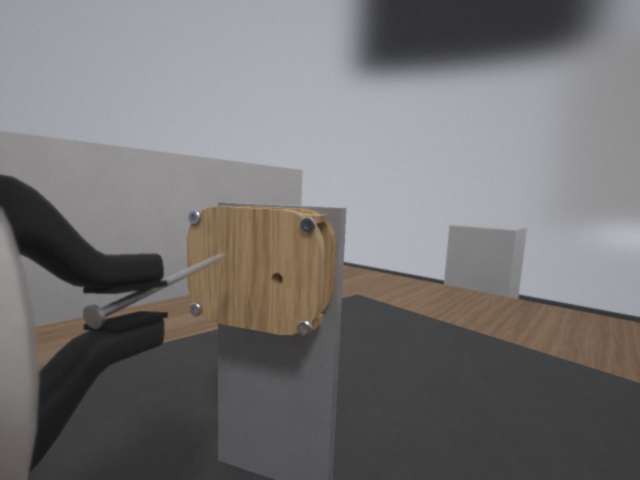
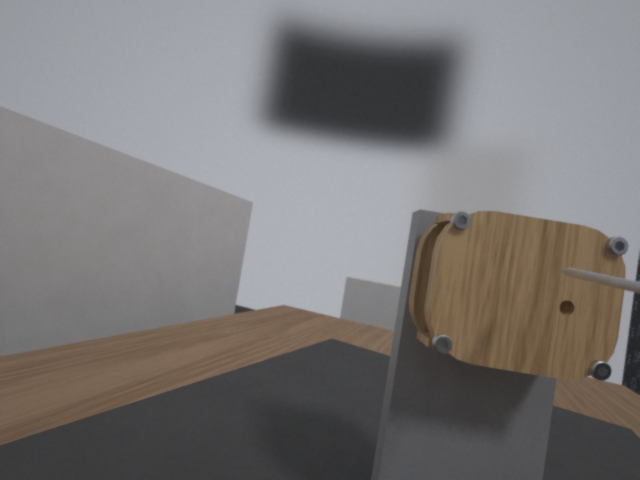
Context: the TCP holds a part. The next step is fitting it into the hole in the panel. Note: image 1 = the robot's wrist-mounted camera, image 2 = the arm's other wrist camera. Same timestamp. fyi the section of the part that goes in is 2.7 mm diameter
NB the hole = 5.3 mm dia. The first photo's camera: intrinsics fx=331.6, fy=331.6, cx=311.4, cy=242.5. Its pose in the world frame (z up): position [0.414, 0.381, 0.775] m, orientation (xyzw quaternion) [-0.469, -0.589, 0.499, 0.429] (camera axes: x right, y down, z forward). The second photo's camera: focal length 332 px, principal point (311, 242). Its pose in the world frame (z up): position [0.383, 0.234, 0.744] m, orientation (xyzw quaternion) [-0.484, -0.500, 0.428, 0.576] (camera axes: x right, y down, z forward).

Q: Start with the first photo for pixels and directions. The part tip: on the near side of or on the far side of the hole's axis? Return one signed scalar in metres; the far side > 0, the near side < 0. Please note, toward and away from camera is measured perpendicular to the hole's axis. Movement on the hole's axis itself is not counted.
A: 0.0095
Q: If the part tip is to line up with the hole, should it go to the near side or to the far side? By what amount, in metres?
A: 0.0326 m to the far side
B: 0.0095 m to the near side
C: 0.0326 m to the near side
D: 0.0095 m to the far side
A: B
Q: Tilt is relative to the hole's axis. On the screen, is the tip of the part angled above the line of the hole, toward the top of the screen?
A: Yes
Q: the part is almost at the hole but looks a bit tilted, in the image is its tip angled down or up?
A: its tip is angled up.
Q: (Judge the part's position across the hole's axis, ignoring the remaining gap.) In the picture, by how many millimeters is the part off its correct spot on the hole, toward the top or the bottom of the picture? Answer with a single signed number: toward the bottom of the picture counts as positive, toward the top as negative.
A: -16.9 mm
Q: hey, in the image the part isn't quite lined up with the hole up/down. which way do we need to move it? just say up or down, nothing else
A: down
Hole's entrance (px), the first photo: (277, 279)
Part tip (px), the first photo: (226, 254)
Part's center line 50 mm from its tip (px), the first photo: (119, 304)
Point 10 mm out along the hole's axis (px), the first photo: (266, 284)
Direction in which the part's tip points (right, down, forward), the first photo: [0.31, -0.23, 0.92]
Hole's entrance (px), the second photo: (566, 307)
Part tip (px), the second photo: (559, 269)
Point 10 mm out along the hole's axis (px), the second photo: (590, 312)
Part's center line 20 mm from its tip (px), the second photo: (619, 283)
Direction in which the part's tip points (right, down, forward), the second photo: [0.00, -0.08, 1.00]
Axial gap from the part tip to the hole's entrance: 0.0151 m
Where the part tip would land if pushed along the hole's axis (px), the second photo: (527, 267)
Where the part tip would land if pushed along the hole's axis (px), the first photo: (245, 249)
